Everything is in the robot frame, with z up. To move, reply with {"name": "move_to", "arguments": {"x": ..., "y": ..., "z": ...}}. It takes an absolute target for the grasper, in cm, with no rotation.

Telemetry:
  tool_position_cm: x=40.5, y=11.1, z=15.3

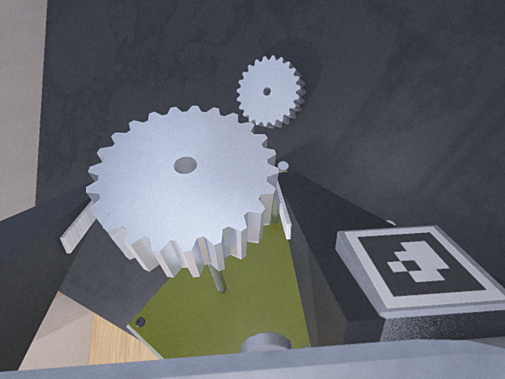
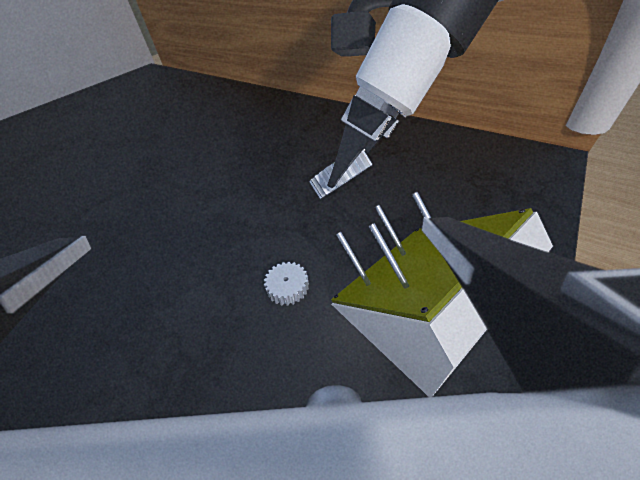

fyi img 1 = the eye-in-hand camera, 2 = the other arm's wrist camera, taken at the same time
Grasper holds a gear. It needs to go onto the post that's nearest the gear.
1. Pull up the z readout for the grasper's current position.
15.3
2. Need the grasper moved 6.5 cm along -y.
{"name": "move_to", "arguments": {"x": 40.5, "y": 4.6, "z": 15.3}}
